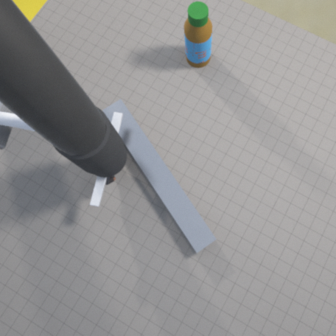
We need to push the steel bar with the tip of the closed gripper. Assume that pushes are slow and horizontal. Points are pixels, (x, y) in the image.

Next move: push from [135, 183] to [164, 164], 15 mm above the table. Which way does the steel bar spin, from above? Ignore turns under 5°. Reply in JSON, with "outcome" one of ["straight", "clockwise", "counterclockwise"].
{"outcome": "clockwise"}
